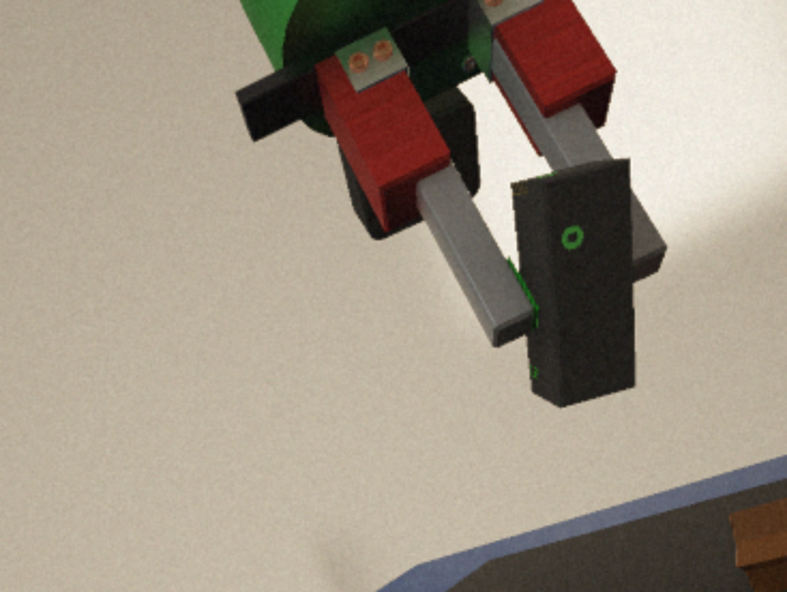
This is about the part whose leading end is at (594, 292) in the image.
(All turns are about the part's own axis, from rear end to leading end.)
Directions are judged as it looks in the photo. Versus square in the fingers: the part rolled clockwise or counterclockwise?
Clockwise
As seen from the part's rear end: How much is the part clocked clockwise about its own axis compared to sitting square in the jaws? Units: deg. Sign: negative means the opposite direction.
-10
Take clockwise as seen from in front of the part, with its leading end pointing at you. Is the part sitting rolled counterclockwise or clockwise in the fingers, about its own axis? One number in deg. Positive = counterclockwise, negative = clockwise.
-10
